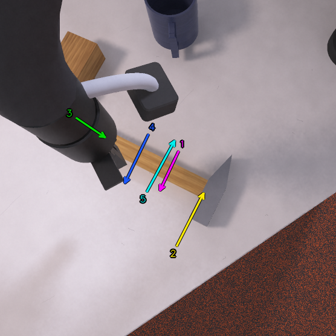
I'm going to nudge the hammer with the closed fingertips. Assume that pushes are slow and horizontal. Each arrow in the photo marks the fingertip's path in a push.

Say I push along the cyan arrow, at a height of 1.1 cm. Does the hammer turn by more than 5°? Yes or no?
Yes
